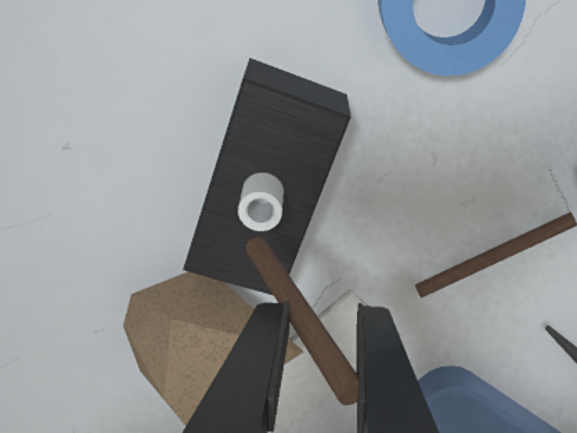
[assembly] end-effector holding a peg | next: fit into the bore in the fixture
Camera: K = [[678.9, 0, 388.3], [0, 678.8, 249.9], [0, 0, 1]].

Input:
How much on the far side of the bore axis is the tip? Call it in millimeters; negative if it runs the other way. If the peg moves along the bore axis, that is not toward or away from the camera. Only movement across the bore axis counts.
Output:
1.0

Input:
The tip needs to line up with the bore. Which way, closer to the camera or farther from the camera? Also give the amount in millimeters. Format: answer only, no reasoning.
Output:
closer, 1.0 mm

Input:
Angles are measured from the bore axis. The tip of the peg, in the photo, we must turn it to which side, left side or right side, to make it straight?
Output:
right
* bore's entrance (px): (260, 211)
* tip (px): (256, 247)
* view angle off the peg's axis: 31.1°
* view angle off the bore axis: 25.1°
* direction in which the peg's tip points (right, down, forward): [-0.44, -0.44, 0.78]
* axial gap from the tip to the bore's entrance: 14.8 mm
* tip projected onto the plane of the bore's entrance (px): (261, 215)
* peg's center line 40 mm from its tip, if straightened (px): (238, 371)
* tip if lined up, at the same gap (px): (255, 242)
